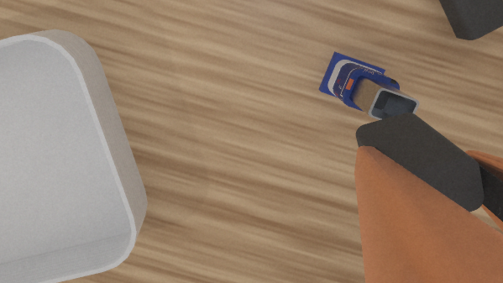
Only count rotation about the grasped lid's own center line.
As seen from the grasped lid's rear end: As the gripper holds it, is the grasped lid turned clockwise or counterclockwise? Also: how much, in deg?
19° counterclockwise
